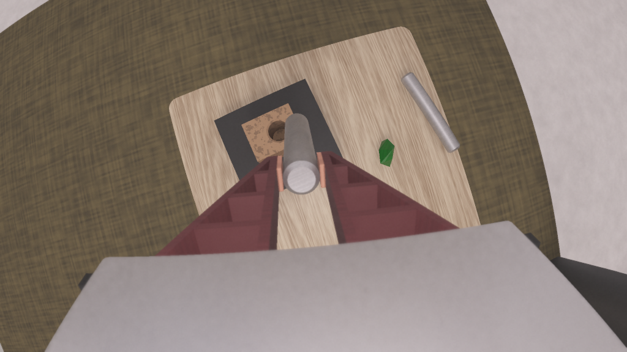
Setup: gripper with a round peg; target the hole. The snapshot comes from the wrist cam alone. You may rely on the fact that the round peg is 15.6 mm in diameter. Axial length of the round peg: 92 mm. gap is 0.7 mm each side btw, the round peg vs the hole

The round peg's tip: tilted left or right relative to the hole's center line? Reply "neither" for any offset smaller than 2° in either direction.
Left
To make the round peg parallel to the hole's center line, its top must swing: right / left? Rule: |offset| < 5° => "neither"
neither
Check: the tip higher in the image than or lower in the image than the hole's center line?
Lower
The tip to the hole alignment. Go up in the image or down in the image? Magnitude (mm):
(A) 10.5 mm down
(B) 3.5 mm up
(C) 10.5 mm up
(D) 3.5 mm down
B
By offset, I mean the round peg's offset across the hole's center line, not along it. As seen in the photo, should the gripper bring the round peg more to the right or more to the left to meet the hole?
It should bring it more to the left.
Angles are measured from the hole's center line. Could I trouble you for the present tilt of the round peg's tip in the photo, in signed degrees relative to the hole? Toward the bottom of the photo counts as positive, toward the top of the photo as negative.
-26°
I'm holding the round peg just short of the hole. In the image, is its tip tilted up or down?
Up
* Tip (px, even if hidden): (296, 124)
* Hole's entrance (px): (278, 130)
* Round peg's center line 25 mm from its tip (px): (297, 134)
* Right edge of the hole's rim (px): (289, 130)
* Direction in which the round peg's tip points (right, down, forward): [-0.07, -0.39, 0.92]
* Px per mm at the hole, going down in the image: 1.2
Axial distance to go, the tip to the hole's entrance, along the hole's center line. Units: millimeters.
Unclear when looking along the axis: about 26 to 54 mm. A look from the side would settle it.
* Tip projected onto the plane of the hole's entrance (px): (298, 134)
